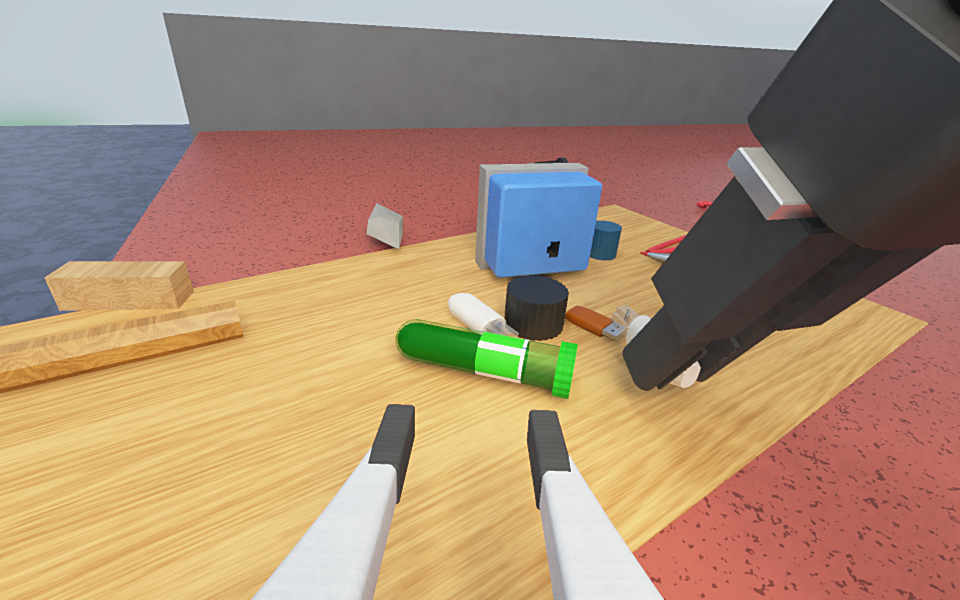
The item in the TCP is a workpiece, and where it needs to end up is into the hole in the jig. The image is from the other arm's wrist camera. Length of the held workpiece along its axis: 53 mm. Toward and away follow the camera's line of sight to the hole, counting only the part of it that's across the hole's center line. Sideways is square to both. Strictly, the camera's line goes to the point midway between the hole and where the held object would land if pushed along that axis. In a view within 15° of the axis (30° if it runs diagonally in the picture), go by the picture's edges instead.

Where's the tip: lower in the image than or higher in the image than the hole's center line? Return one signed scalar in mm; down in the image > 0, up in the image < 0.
0.8

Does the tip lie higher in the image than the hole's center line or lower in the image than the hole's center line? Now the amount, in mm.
0.8 mm lower

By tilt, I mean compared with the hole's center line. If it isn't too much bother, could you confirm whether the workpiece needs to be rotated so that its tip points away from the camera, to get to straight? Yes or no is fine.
Yes

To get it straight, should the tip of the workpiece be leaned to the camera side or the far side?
Lean it 4° to the far side.

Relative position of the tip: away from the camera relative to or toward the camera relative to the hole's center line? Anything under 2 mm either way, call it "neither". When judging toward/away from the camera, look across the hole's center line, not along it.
neither
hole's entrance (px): (554, 249)
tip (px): (619, 314)
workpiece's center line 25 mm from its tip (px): (649, 340)
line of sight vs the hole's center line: 35 deg
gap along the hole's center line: 88.9 mm
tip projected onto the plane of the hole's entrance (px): (552, 249)
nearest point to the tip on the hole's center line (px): (621, 314)
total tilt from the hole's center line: 5 deg
